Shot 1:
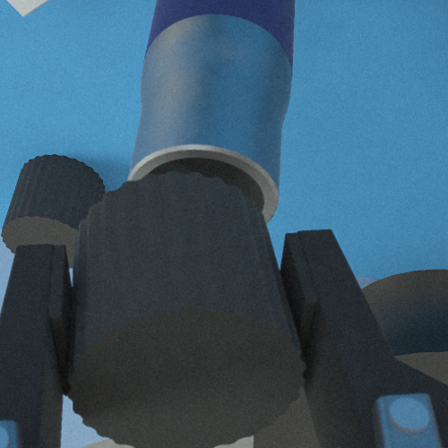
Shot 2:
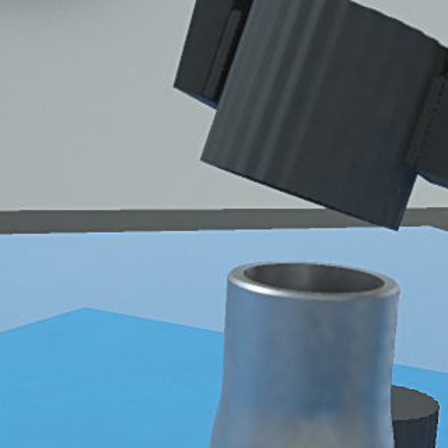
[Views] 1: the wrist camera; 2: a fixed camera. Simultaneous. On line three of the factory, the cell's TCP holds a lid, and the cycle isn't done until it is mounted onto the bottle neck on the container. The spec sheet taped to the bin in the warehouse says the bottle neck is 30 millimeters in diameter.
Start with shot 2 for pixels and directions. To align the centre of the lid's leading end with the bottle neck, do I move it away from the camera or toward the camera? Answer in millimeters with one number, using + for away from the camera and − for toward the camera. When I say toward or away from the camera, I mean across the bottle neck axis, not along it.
-2.6

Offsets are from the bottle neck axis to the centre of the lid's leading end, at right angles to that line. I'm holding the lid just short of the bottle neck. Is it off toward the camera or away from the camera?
It's off away from the camera.

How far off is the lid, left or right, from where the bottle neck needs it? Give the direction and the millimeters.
3.4 mm left

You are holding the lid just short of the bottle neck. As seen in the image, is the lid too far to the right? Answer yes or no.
No

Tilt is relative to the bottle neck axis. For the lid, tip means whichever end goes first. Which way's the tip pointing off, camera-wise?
Toward the camera.

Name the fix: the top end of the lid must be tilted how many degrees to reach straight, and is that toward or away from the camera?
9 degrees toward the camera
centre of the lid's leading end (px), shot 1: (172, 251)
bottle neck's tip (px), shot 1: (201, 200)
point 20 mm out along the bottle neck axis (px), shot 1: (190, 286)
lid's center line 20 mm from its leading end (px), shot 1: (181, 333)
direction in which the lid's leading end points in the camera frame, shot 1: [-0.07, -0.69, 0.72]
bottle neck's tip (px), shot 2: (314, 277)
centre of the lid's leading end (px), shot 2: (299, 196)
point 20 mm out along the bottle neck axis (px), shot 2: (322, 162)
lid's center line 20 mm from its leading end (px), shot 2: (338, 86)
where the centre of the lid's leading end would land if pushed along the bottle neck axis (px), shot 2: (294, 273)
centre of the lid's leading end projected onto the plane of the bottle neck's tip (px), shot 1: (180, 194)
